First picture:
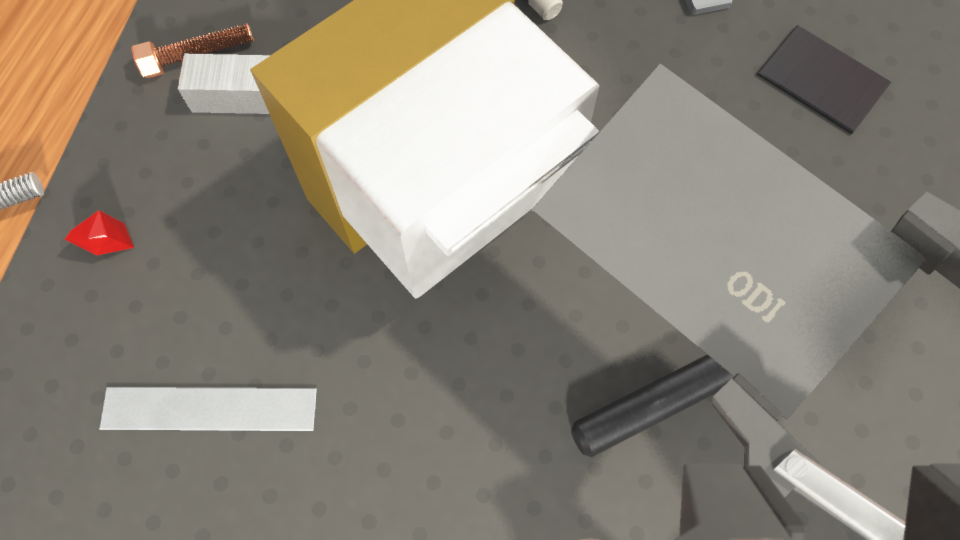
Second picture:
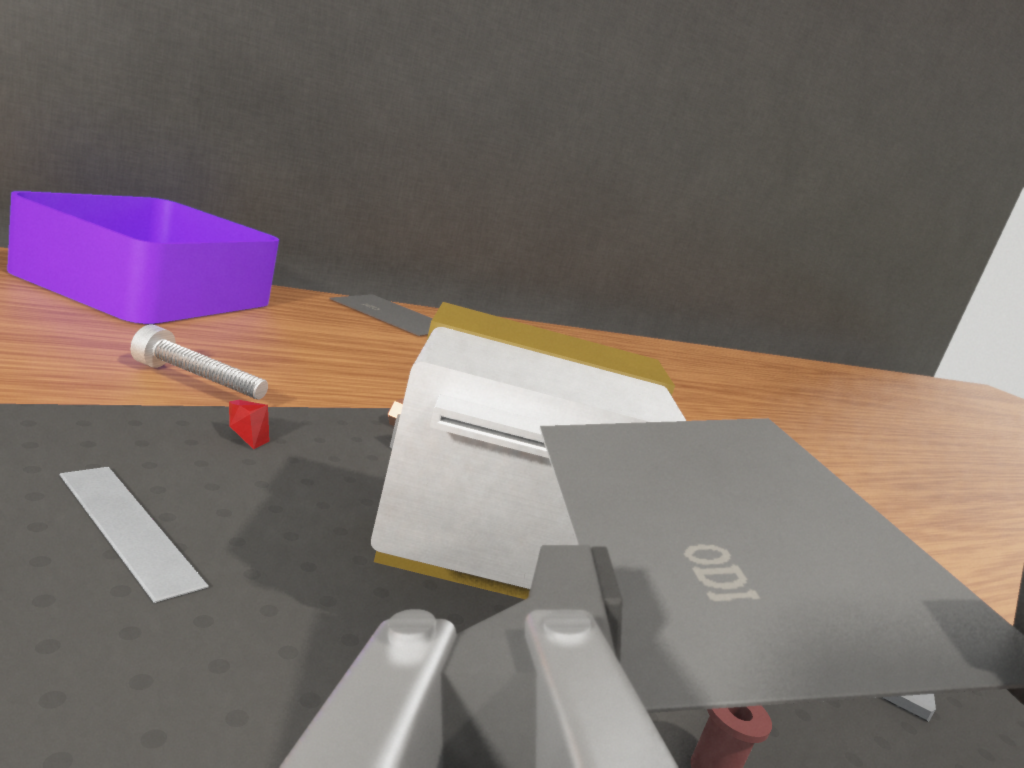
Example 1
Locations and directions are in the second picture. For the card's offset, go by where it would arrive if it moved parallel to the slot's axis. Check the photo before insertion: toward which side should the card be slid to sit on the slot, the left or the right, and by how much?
The left, 26 mm
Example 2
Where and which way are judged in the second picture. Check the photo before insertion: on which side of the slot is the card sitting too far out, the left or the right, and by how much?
The right, 26 mm
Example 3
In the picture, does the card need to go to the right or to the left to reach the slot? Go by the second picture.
It needs to go to the left.
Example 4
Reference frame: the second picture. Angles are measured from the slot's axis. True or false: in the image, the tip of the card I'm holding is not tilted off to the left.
False
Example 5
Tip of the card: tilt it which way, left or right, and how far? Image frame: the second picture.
6° to the right
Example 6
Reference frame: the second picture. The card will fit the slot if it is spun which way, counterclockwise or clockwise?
clockwise
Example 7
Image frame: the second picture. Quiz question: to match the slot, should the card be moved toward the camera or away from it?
Away from it
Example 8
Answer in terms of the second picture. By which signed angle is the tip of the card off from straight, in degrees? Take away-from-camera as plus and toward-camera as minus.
-3°
